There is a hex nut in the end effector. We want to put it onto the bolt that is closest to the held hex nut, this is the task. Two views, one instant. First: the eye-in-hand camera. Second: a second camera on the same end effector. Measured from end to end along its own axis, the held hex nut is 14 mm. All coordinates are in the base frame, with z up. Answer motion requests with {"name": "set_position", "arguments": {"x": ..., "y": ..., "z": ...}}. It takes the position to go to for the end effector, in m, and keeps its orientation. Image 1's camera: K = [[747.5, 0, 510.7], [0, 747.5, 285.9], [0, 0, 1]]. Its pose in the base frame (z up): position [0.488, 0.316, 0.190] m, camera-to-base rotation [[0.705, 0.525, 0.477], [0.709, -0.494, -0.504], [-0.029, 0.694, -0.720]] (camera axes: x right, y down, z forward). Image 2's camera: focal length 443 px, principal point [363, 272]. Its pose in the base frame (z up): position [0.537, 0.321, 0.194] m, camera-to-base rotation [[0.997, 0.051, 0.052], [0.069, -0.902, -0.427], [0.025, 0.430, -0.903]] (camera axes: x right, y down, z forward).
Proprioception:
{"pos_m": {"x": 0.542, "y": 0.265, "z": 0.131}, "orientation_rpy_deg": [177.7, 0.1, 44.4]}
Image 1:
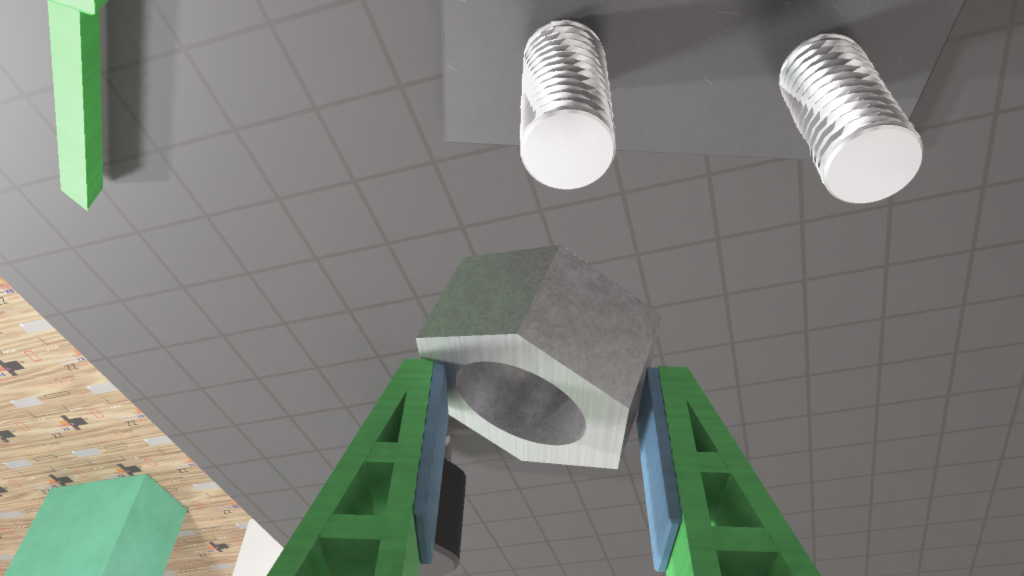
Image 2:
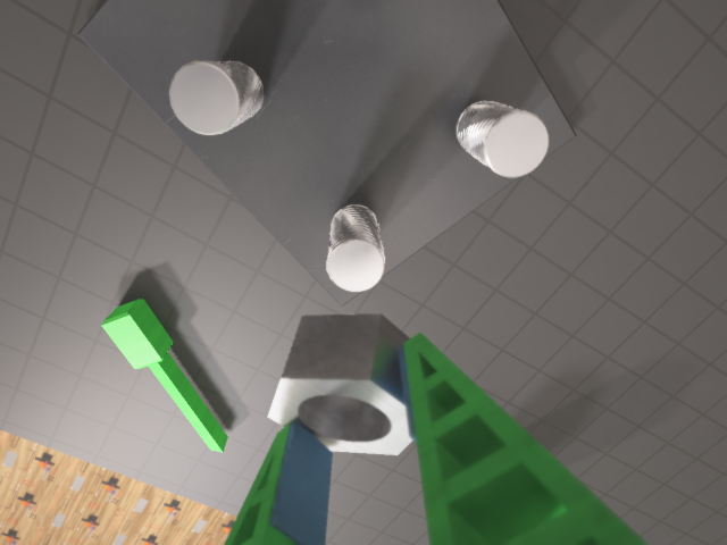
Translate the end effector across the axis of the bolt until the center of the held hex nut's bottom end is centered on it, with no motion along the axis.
{"name": "set_position", "arguments": {"x": 0.542, "y": 0.268, "z": 0.131}}
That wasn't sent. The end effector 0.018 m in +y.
{"name": "set_position", "arguments": {"x": 0.542, "y": 0.283, "z": 0.131}}
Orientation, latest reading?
[177.7, 0.1, 44.4]
